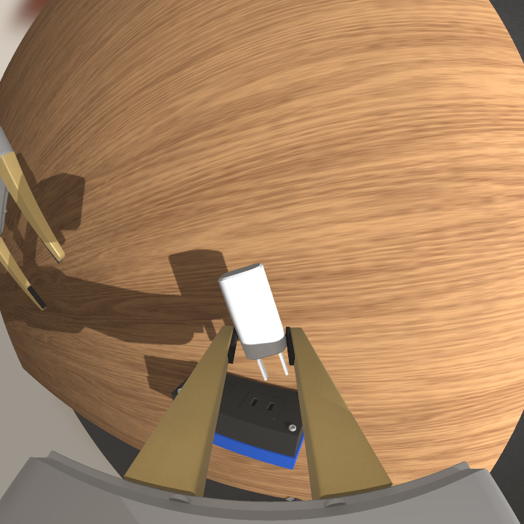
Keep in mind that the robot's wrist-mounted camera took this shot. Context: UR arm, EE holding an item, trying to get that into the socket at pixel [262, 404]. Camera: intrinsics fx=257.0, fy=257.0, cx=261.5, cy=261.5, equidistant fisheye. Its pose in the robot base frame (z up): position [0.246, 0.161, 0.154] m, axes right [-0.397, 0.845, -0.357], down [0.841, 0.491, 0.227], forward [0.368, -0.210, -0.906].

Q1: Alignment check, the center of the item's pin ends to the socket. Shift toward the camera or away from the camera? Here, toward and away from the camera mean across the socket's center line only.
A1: away

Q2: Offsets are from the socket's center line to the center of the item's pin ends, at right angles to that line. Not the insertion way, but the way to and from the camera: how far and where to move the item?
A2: 15 mm farther from the camera
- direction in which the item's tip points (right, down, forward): [0.30, 0.95, 0.12]
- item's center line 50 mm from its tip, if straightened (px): (281, 298)
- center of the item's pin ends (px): (276, 375)
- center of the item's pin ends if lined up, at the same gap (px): (263, 359)
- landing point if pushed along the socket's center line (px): (273, 419)

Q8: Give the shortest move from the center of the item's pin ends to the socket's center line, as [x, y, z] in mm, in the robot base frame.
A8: [5.1, -11.5, -12.0]

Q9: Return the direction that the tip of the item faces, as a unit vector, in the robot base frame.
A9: [0.72, 0.70, 0.00]

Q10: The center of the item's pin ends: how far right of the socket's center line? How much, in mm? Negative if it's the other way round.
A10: +8

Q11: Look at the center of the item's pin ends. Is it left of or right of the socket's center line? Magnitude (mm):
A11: right, 8 mm
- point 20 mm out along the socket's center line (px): (263, 384)

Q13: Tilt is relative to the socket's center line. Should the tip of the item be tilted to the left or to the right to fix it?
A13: The tip should be tilted to the left.

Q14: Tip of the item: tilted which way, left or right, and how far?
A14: 19° to the right
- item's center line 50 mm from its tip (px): (249, 298)
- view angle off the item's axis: 58°

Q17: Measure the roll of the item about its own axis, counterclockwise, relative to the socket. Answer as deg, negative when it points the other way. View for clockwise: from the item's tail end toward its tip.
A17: +20

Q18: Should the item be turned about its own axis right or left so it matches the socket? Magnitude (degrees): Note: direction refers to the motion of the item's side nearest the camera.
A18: left, 20°

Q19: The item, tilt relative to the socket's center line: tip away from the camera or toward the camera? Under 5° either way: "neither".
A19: toward

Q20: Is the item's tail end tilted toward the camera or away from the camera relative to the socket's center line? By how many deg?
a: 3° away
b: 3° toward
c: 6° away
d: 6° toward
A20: c
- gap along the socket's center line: 42 mm
